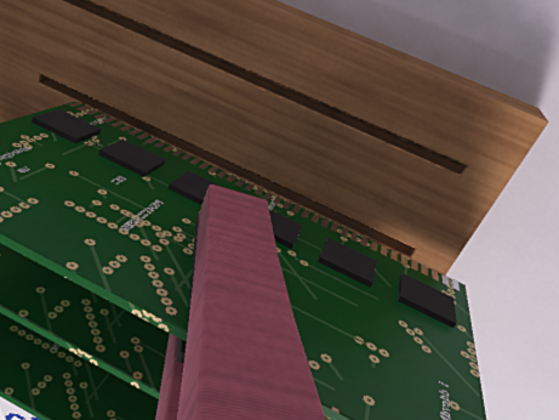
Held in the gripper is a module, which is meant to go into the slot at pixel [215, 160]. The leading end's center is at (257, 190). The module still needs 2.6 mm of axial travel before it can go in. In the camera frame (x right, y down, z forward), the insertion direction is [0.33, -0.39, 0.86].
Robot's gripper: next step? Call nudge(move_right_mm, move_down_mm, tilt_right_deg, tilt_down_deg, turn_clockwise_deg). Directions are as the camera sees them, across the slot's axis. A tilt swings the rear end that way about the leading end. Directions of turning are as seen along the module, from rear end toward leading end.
nudge(-9.8, -4.2, -1, 3, 0)
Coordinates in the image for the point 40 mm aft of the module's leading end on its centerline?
(179, 280)
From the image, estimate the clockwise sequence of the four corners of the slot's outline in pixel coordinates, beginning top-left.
(47, 77), (407, 245), (402, 253), (45, 86)
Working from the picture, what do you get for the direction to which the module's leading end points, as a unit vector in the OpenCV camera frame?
[0.32, -0.34, 0.88]
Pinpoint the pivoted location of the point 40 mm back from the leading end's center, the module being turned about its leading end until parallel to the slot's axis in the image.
(177, 295)
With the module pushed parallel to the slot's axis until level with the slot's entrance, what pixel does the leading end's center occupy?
(261, 185)
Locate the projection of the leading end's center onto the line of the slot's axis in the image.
(211, 164)
